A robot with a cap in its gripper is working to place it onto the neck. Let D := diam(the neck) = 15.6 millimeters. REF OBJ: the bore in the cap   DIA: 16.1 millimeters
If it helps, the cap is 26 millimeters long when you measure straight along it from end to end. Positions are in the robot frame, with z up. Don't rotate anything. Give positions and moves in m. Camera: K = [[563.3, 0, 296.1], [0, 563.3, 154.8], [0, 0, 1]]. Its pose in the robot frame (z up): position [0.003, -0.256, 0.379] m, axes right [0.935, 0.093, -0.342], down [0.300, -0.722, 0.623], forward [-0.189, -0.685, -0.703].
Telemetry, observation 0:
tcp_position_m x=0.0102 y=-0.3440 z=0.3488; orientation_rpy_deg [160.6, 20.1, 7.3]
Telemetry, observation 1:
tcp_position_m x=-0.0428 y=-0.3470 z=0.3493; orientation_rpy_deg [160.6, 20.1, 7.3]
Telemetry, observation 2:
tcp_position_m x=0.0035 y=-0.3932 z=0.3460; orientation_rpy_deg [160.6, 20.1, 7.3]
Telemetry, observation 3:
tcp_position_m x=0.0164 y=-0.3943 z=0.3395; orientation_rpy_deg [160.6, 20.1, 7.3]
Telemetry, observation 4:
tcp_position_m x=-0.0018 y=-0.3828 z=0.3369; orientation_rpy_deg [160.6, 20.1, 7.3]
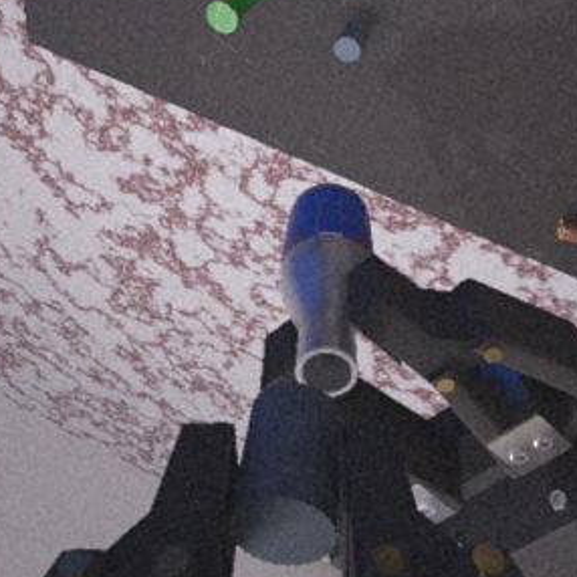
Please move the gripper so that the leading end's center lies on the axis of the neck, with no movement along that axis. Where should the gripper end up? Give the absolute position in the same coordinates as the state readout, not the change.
x=0.0048 y=-0.3819 z=0.3348

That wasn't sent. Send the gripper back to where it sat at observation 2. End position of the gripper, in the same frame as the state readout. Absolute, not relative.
x=0.0035 y=-0.3932 z=0.3460
